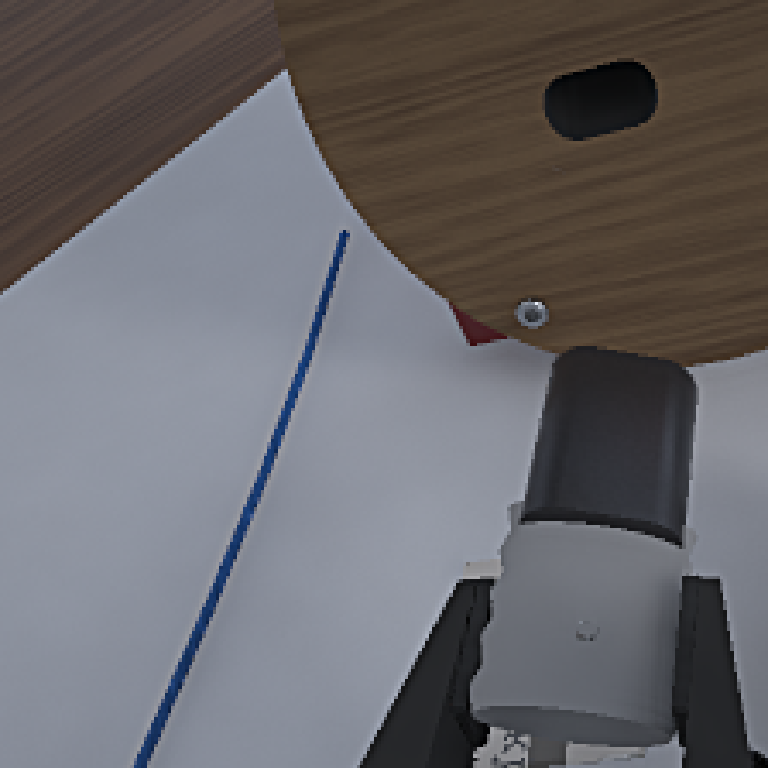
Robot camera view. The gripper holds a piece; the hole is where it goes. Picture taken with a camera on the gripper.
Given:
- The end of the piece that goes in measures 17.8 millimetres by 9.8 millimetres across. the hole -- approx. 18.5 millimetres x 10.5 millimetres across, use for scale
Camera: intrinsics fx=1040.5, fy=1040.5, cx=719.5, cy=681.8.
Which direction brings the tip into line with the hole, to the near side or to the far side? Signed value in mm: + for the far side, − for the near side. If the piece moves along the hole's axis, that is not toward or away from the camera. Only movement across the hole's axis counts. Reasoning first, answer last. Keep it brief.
Tip at [625, 383], hole at [600, 101]
Gap along the axis ≈ 69.6 mm
Pushed straight in, it lands at [617, 97]
Its miss has a component of 4.0 px to the near side
Scale that way ≈ 6.45 px/mm
Offset = 4.0 / 6.45 = 0.6 mm
Answer: 0.6
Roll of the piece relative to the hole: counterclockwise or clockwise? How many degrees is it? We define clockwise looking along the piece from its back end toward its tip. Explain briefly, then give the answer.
Across its tip, its midline runs from [555, 371] to [693, 394]
Matched to the hole, that would run from [559, 392] to [692, 373]
So it's rolled about 22° clockwise
Answer: 22° clockwise
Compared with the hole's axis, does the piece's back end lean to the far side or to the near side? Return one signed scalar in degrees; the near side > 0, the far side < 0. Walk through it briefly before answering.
If it were straight, the piece would be seen about 39° from end-on
It's seen about 41° from end-on
Its back end leans 41 - 39 = 2° to the far side, so its tip points to the near side
Answer: -2
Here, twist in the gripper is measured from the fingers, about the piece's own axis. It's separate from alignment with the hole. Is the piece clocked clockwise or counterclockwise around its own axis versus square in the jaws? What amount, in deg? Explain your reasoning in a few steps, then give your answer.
Across its tip, its midline runs from [555, 371] to [693, 394]
Square in the fingers, that would run from [556, 385] to [694, 381]
So it's rolled about 14° clockwise
Answer: 14° clockwise
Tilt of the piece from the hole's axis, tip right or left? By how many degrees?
7° right
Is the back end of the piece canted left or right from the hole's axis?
Left
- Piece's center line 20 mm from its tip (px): [606, 504]
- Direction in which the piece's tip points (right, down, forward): [0.05, -0.83, 0.55]
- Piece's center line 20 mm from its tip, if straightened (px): [628, 501]
